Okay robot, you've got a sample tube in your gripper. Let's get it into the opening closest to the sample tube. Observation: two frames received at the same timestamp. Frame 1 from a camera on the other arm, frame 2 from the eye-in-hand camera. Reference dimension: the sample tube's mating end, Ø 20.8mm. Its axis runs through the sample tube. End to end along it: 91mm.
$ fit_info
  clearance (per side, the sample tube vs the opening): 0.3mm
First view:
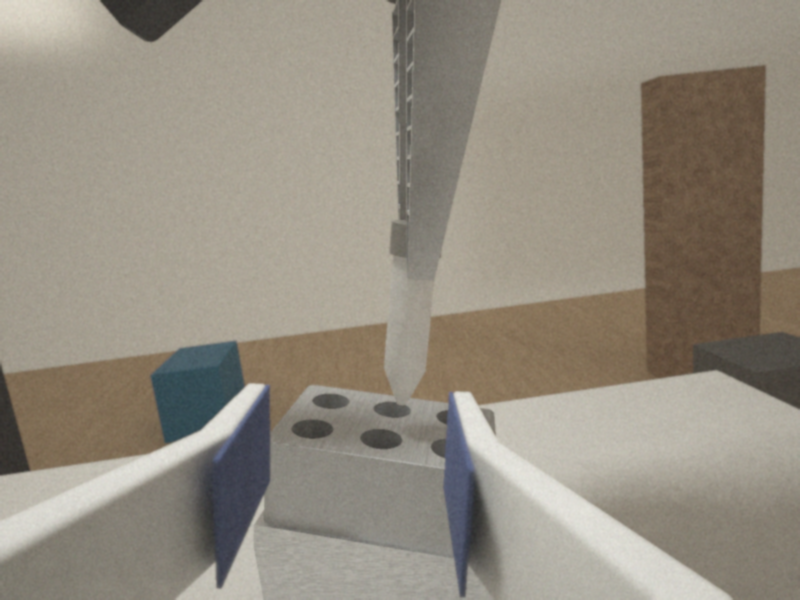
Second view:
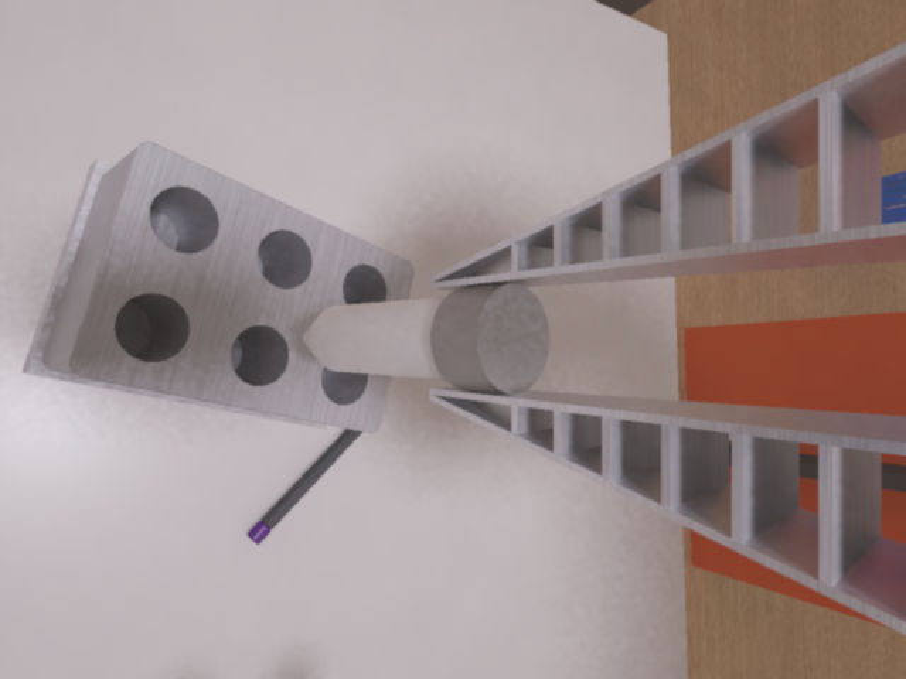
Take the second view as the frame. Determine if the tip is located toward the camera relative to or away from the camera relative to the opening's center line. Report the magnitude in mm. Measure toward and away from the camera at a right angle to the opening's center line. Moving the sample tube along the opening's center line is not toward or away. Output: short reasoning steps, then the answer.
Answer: The second view: tip at (310,338), opening at (260,355)
The first view: tip at (401,403), opening at (381,438)
Let g be the gap along the axis, d the offset away from the second view's camera, and s the offset downward in the second view
s ≈ -6.4 mm
In the second view it looks 15.5 mm out along the axis: 0.42 g + 0.91 d + 0.03 s = 15.5
In the first view it looks 18.3 mm out along the axis: 0.88 g + 0.04 d - 0.46 s = 18.3
Solving: g = 17.0 mm, d = 9.4 mm
Answer: away, 9.4 mm
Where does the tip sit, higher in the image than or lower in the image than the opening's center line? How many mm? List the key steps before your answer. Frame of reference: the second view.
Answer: Tip at (310,338), opening at (260,355)
Gap along the axis ≈ 16.9 mm
Pushed straight in, it lands at (286,338)
Its miss has a component of 18.1 px up in the image
Scale that way ≈ 2.82 px/mm
Offset = 18.1 / 2.82 = 6.4 mm
Answer: higher, 6.4 mm
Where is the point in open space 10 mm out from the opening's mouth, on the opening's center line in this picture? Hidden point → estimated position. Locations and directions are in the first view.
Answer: (382,420)
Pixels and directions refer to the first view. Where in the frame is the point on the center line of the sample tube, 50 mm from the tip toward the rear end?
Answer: (410,308)
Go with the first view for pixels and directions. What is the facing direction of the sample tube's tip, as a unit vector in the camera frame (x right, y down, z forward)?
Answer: [-0.08, 0.97, 0.23]
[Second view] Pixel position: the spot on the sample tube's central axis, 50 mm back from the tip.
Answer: (401,338)
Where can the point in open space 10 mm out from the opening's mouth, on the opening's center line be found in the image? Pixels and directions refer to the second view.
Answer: (274,356)
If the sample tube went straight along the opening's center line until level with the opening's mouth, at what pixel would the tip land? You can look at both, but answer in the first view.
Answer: (398,433)
